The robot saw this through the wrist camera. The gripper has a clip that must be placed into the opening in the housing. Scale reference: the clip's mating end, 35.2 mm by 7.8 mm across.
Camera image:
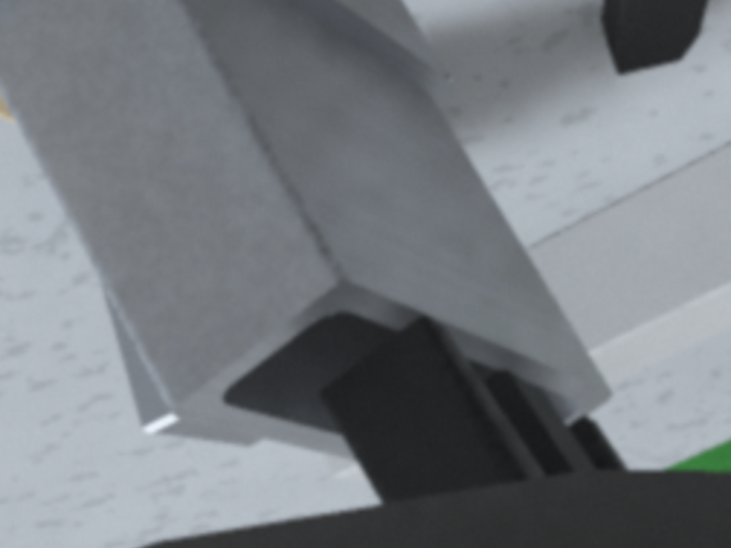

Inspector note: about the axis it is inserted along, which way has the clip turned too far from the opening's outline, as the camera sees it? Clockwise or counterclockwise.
clockwise
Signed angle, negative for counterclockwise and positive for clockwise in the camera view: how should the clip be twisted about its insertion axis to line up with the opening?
-5°
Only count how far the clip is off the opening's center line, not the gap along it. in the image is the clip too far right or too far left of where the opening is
too far right
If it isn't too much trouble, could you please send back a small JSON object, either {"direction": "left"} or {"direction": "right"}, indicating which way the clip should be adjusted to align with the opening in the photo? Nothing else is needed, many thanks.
{"direction": "left"}
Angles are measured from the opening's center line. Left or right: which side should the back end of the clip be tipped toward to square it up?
Left
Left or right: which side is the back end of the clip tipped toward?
Right
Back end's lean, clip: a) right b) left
a
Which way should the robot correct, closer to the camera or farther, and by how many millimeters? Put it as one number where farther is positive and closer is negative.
+0.9 mm
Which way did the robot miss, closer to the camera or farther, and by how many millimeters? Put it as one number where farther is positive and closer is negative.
-0.9 mm
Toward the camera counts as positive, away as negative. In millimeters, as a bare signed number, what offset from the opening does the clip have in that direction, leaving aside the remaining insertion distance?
0.9
